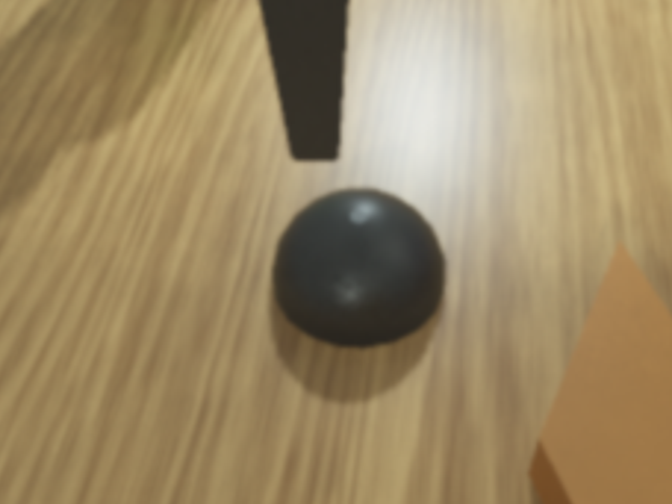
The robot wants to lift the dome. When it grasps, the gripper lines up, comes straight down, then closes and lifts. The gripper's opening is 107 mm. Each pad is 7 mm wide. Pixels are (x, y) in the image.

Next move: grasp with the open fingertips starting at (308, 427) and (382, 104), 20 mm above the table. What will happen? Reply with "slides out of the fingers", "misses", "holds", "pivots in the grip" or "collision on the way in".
slides out of the fingers
